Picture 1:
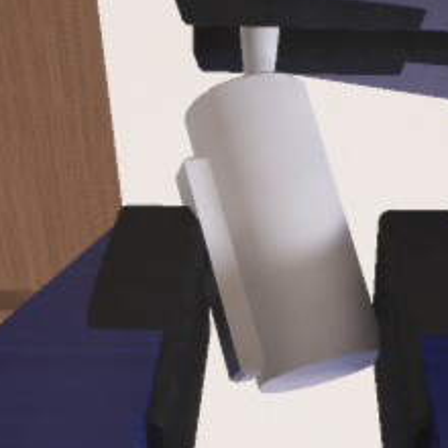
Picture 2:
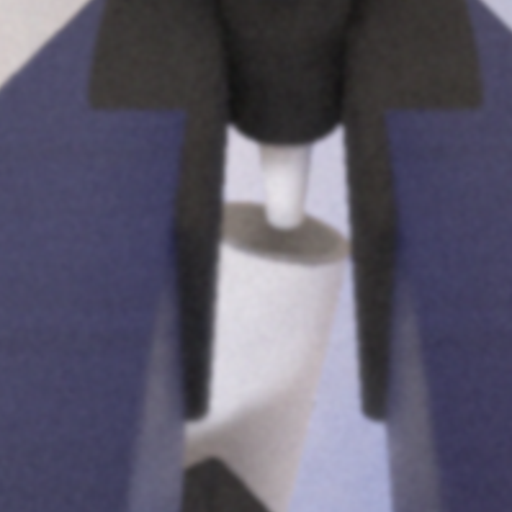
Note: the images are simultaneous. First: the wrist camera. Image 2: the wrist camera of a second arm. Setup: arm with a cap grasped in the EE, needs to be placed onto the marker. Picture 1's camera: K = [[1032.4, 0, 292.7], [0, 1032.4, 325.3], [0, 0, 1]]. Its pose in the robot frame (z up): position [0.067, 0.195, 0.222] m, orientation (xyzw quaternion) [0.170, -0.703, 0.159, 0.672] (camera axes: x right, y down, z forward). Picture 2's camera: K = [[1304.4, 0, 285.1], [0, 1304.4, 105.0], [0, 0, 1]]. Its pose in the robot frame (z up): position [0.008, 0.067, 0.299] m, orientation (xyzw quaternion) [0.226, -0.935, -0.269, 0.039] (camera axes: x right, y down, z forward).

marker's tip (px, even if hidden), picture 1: (258, 83)
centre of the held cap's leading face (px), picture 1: (244, 103)
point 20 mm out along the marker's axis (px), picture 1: (255, 277)
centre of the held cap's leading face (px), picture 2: (275, 229)
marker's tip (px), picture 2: (285, 216)
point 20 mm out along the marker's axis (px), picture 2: (285, 397)
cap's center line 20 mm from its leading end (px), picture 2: (227, 442)
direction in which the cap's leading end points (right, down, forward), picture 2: [0.21, -0.94, -0.26]
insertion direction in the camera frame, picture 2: [0.00, -0.85, -0.53]
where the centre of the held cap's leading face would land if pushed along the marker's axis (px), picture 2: (275, 206)
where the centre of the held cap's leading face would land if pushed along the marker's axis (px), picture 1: (245, 80)

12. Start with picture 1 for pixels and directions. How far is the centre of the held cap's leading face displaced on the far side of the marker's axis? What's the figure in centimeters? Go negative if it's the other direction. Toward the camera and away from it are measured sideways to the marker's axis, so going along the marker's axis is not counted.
-0.08

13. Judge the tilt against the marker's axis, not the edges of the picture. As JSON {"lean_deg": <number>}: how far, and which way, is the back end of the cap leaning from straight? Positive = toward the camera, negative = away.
{"lean_deg": 13}

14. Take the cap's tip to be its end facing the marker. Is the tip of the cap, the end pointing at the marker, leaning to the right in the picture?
No

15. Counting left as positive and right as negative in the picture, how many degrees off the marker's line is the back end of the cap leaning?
-16°

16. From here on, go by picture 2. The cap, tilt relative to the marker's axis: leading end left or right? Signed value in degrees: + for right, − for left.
12

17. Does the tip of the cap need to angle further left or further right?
Further left

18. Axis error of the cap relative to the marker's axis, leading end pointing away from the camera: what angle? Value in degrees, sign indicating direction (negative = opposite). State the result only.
17

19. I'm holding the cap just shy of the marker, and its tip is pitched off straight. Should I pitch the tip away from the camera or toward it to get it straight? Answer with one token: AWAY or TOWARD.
TOWARD
